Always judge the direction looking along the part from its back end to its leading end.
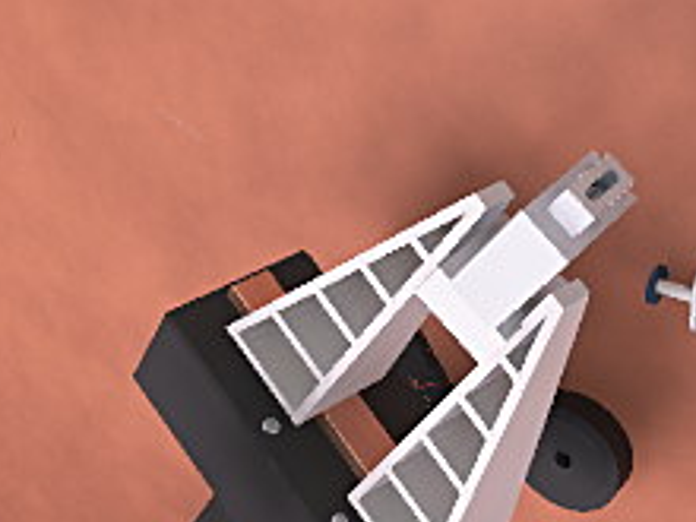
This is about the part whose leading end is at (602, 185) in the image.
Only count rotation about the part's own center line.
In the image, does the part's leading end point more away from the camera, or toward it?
Toward
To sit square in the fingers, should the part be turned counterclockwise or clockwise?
Counterclockwise
